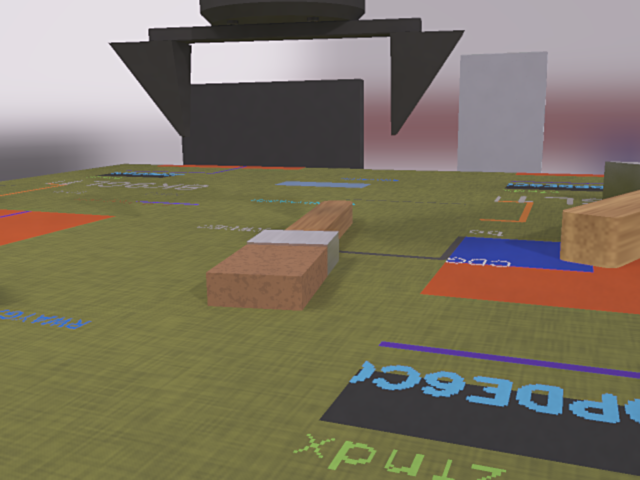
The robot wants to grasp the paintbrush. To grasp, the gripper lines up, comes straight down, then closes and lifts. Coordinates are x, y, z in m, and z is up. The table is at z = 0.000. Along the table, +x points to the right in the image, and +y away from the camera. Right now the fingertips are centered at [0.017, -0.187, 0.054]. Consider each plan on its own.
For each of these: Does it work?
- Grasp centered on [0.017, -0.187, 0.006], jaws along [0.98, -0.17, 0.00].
Yes
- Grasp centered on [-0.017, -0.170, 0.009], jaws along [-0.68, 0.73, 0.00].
No
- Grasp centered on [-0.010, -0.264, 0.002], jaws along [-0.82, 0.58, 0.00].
No
